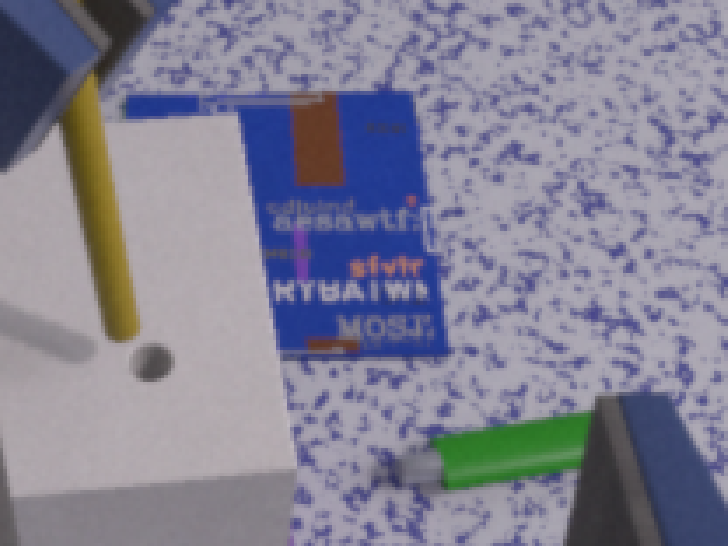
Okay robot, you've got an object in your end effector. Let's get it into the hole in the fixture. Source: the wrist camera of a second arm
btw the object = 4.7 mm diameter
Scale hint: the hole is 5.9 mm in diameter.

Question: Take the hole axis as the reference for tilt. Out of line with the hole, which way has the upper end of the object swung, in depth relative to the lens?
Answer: Away from the lens
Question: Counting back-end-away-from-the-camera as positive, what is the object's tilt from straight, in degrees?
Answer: 9 degrees
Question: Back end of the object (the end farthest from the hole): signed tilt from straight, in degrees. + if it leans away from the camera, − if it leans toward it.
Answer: 9°
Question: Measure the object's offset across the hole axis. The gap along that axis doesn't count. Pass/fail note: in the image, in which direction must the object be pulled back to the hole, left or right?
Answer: Right
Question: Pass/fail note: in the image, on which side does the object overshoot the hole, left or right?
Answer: Left
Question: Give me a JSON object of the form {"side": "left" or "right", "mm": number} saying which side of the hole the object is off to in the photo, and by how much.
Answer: {"side": "left", "mm": 3}
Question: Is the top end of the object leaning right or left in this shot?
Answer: Left.
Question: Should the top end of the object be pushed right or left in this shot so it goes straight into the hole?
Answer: Right.
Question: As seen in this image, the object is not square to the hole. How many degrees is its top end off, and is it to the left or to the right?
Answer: 4 degrees, to the left
